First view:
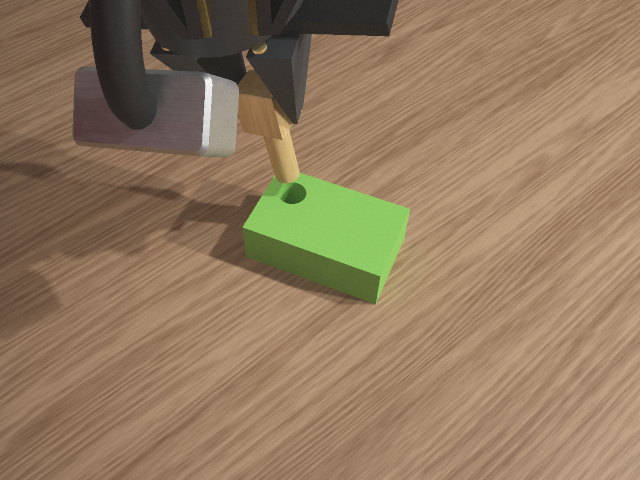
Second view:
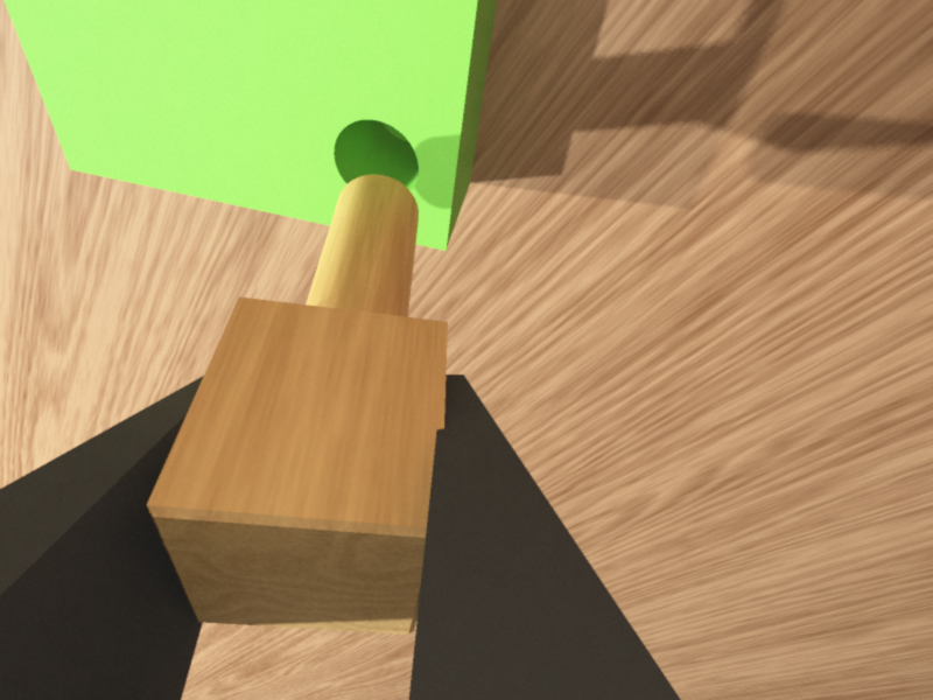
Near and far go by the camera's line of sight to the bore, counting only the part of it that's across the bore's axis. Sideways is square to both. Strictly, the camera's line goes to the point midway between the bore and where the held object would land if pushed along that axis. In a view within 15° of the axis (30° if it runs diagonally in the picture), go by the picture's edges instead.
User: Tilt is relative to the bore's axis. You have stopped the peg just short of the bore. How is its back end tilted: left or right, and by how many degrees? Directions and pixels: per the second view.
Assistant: Right, 8.8°

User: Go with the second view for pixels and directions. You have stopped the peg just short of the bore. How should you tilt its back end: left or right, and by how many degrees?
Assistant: Left, 8.8°

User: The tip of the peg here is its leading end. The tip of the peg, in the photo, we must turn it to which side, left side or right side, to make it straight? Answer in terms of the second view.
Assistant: right

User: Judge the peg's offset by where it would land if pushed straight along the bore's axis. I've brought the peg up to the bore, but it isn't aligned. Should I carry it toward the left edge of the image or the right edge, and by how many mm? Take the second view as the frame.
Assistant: The left edge, 3.9 mm

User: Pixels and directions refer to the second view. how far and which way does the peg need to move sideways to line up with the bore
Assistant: 3.9 mm left

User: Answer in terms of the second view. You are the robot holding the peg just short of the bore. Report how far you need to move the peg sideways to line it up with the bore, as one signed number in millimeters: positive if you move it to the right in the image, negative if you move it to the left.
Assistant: -3.9 mm
